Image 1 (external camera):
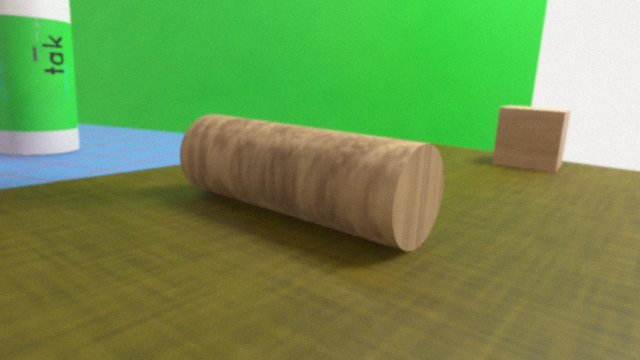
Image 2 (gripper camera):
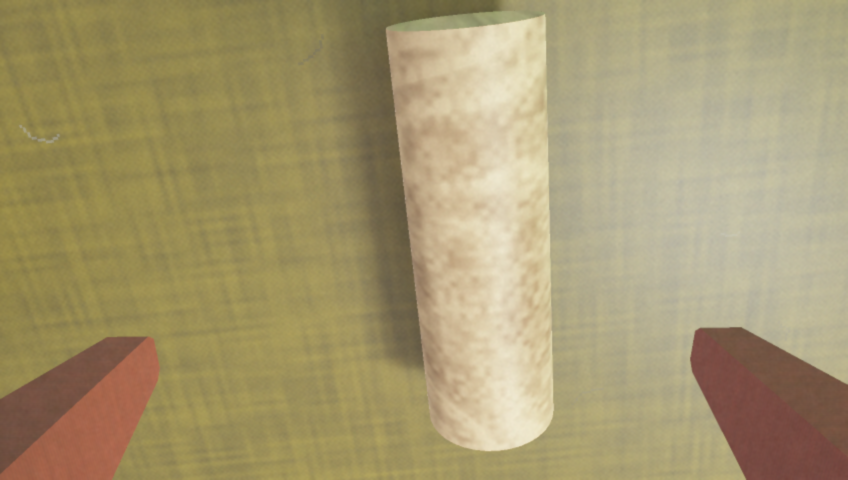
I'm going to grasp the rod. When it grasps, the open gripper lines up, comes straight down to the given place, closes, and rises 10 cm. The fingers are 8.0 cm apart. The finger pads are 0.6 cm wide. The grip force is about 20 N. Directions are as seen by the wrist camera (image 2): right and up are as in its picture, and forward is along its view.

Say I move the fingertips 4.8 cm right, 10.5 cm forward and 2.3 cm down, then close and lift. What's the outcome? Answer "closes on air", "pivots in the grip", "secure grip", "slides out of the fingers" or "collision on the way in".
collision on the way in

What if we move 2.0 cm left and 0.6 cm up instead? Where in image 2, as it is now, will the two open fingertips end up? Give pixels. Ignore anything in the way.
[23, 316] and [559, 308]

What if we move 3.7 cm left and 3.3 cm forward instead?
[43, 324] and [441, 318]
